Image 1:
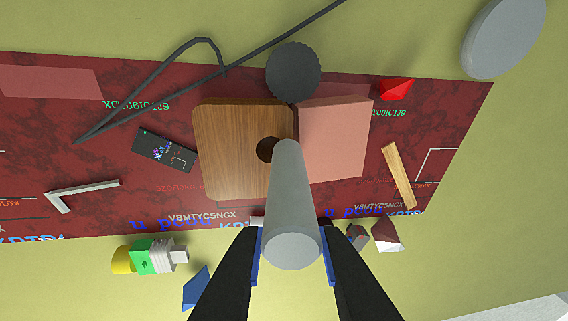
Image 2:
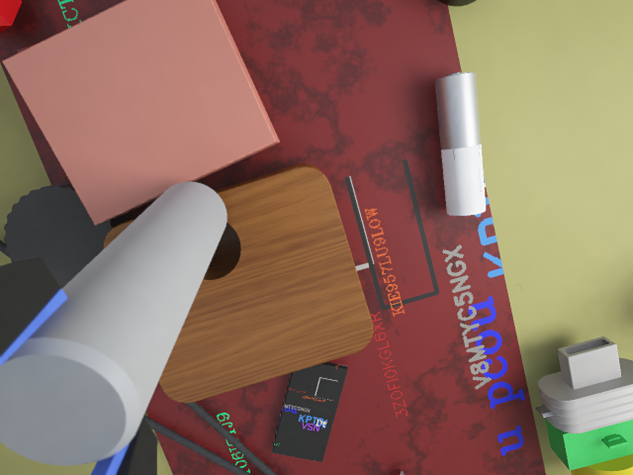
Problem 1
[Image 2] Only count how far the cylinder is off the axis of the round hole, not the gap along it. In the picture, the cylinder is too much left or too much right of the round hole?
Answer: Too much left
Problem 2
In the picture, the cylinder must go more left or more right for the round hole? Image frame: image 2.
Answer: More right
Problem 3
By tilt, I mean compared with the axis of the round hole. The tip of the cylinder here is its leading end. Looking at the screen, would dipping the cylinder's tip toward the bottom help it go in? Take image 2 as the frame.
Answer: Yes
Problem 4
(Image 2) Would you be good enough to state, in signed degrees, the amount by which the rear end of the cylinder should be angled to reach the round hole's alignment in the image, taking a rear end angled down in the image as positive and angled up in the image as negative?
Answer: -9°
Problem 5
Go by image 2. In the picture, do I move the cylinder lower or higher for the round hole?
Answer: Move it lower in the picture.
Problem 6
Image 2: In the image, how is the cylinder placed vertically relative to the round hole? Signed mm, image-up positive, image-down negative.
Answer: +16.0 mm
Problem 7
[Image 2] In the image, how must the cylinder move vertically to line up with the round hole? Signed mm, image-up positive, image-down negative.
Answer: -16.0 mm
